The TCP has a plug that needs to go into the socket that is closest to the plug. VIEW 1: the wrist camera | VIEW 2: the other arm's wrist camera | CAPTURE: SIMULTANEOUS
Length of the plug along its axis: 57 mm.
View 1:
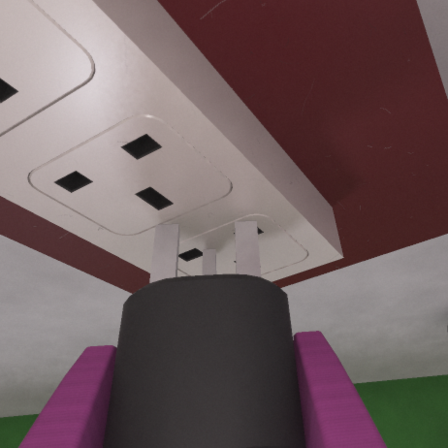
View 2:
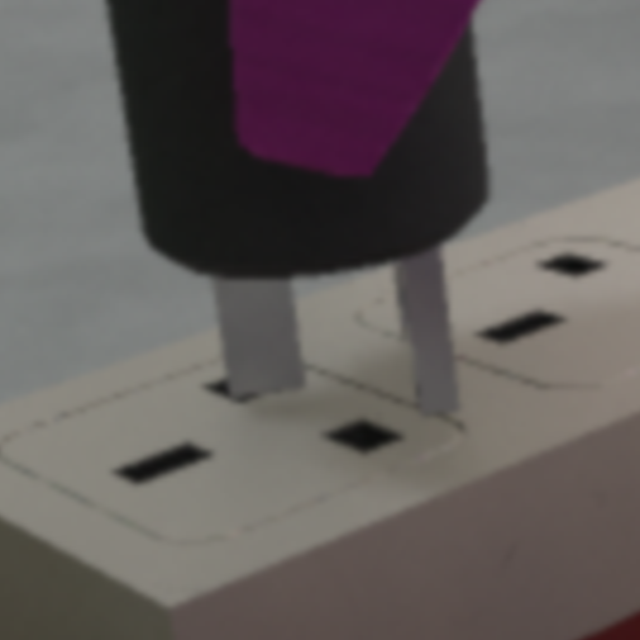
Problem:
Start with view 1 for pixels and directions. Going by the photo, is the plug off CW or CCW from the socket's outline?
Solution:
It's off 33° CW.
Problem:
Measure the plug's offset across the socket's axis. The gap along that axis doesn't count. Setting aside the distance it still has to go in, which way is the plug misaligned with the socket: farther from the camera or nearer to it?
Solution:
Nearer
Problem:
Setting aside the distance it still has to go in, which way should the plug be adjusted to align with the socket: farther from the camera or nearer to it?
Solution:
Farther
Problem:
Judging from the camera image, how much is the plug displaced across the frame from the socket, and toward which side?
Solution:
8.4 mm toward the left
